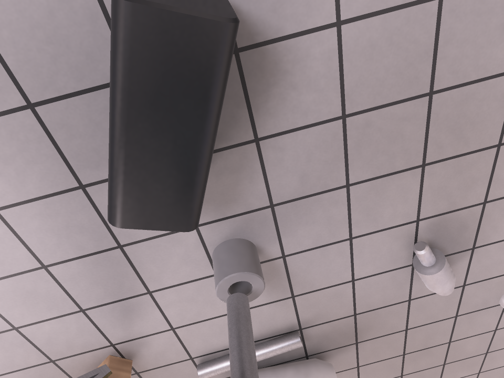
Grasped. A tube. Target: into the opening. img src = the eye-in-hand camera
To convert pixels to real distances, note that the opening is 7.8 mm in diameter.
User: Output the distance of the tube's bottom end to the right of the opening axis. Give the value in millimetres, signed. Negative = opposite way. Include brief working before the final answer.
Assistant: Tip at [237, 301], opening at [240, 289]
Gap along the axis ≈ 4.9 mm
Pushed straight in, it lands at [235, 288]
Its miss has a component of 4.9 px to the left
Scale that way ≈ 3.11 px/mm
Offset = 4.9 / 3.11 = 1.6 mm
So: -1.6
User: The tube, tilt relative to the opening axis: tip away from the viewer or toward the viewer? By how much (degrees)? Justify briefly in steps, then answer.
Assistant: If it were straight, the tube would be seen about 54° from end-on
It's seen about 43° from end-on
Its rear end leans 54 - 43 = 11° toward the viewer, so its tip points away from the viewer
So: away, 11 degrees
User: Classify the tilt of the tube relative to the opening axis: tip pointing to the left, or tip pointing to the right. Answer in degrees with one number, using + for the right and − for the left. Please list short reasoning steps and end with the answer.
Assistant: Tip at [237, 301]
20 mm back along its center line: [242, 355]
If it were straight, that would be at [247, 363]
The difference has a component of 3.2 px to the left
At about 3.77 px/mm, that's 3.2 / 3.77 = 0.8 mm
Its rear end leans asin(0.8 / 20) = 2° that way, so its tip points to the right
So: +2
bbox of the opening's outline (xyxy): [228, 281, 252, 297]
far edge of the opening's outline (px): [241, 297]
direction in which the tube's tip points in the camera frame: [-0.10, -0.44, 0.89]
